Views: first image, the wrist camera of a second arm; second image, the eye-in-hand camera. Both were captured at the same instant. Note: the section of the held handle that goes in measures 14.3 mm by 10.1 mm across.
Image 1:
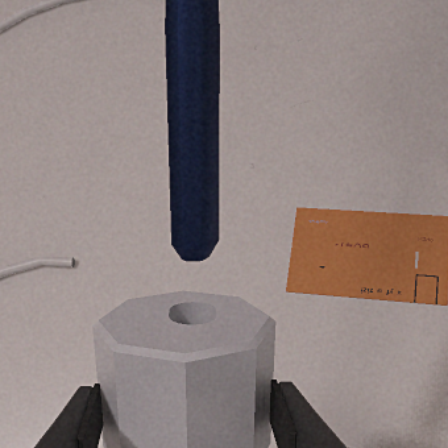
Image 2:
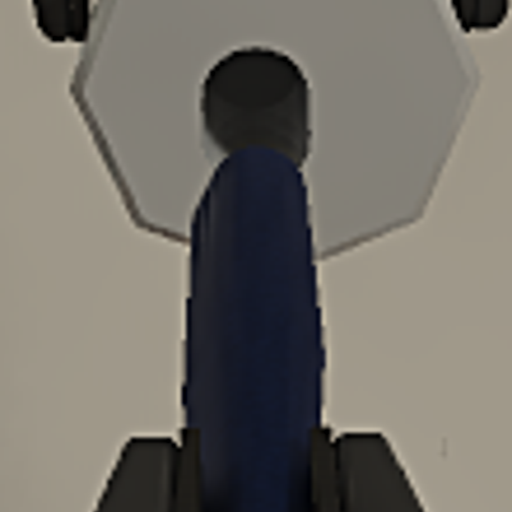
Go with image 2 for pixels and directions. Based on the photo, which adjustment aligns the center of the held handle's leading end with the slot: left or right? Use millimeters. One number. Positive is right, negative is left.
+1.1

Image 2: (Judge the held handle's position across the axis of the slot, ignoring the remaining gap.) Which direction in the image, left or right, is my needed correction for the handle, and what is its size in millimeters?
Right, 1.1 mm

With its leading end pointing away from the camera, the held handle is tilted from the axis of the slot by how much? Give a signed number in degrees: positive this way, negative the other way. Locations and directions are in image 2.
0

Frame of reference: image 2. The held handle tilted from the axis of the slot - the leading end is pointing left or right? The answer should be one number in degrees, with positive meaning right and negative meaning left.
0

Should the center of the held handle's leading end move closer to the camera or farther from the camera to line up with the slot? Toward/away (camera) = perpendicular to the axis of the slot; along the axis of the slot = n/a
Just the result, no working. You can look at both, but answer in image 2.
closer

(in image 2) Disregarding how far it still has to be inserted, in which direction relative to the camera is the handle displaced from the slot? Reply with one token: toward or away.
away

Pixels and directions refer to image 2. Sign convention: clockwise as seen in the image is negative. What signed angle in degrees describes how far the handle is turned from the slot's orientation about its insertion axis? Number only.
-27

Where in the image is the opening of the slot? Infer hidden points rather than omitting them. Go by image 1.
(192, 312)

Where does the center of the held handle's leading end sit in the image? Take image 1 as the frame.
(195, 257)

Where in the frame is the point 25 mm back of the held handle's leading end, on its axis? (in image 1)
(194, 153)

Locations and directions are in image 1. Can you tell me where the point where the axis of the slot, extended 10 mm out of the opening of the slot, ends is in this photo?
(192, 274)

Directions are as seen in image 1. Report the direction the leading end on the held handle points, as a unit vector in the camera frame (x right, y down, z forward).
[0.02, 0.91, 0.42]

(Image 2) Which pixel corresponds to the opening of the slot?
(256, 119)

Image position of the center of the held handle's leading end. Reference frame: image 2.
(248, 200)

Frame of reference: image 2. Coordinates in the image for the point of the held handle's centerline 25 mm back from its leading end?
(250, 277)

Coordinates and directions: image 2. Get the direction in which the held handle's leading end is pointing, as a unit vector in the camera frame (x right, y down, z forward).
[0.02, -0.35, 0.94]

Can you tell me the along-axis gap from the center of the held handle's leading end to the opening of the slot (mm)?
12.9

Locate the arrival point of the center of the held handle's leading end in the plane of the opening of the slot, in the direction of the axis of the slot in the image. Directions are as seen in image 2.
(247, 166)

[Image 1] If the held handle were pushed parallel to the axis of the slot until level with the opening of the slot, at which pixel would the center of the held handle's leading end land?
(196, 305)
